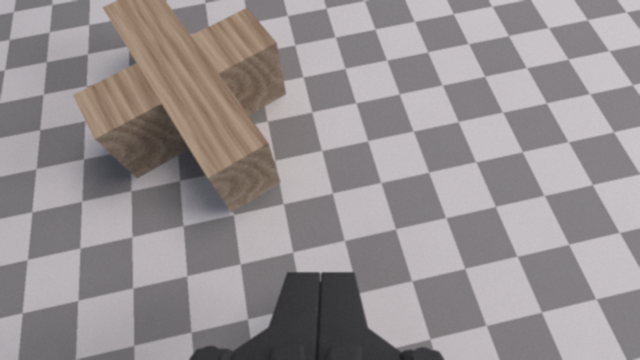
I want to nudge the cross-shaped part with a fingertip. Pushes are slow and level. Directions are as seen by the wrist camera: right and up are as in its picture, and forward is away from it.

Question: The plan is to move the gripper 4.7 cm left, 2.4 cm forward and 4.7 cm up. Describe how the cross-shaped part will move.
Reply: It slides, and turns clockwise by about 20° (seen from above).

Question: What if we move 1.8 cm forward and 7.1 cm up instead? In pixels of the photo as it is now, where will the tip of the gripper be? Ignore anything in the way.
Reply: [320, 41]

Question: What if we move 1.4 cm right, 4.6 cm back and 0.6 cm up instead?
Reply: [421, 332]

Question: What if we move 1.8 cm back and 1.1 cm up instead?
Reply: [321, 259]
